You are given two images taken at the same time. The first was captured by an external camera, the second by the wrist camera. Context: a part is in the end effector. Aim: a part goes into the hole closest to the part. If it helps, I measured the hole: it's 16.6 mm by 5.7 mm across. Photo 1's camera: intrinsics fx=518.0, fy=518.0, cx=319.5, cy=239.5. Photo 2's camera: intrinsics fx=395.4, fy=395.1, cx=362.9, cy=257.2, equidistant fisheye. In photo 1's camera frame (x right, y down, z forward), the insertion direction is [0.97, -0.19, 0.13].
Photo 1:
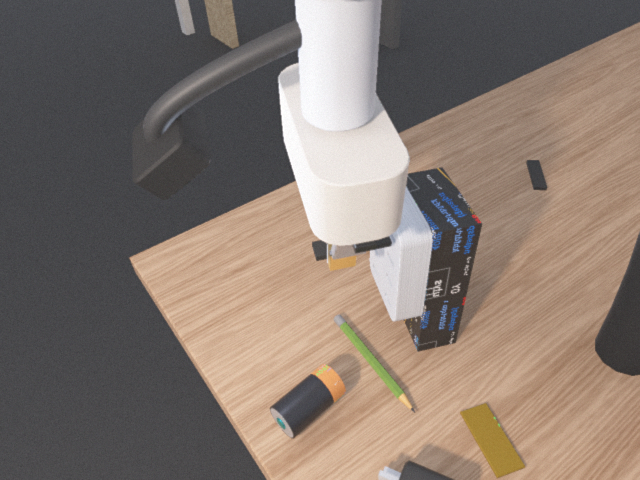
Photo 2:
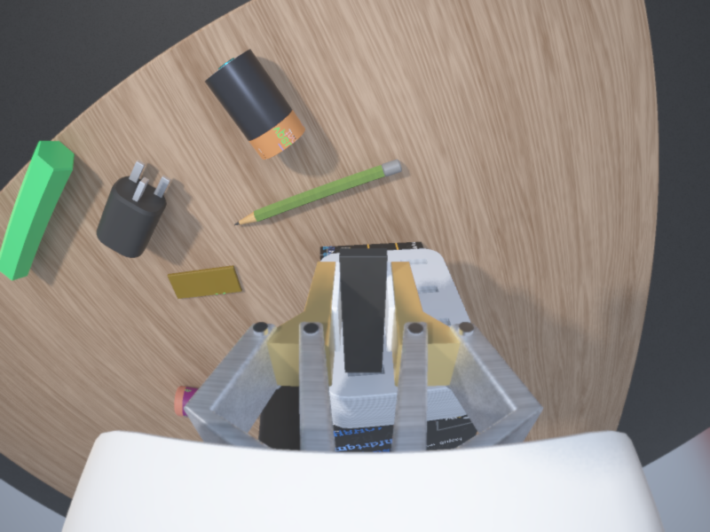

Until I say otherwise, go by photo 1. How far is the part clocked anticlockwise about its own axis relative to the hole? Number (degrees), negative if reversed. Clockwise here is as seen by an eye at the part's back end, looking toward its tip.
-5

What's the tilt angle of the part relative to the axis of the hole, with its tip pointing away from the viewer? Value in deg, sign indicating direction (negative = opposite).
0

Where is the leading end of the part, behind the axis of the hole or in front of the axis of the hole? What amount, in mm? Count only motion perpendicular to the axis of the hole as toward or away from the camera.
In front, 1.9 mm

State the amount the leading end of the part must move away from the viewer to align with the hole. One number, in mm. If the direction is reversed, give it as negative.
+1.9
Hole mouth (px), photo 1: (391, 236)
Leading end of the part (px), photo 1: (388, 236)
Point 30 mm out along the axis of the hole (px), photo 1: (356, 243)
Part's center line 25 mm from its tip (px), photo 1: (358, 242)
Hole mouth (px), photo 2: (365, 370)
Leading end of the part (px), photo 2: (363, 368)
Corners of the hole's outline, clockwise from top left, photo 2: (347, 366), (383, 364), (385, 373), (347, 376)
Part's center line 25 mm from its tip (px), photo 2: (363, 329)
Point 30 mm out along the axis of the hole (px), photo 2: (366, 323)
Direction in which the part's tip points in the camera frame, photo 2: [0.00, 0.82, 0.58]
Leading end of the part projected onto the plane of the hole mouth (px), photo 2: (363, 373)
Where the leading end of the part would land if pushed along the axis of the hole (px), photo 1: (392, 236)
